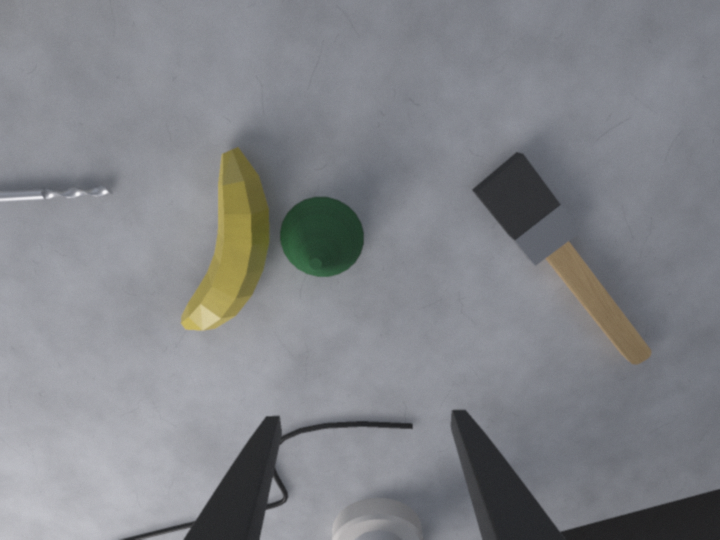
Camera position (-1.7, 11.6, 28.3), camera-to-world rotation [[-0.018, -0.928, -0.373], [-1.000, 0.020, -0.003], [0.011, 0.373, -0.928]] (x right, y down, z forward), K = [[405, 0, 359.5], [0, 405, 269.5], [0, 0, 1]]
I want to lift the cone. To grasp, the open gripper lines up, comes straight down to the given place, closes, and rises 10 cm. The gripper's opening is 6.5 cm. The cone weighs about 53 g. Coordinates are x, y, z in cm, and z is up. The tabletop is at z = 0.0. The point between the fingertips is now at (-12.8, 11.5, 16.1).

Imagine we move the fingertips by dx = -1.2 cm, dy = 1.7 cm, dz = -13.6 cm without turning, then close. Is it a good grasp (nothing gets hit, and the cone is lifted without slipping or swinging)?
No
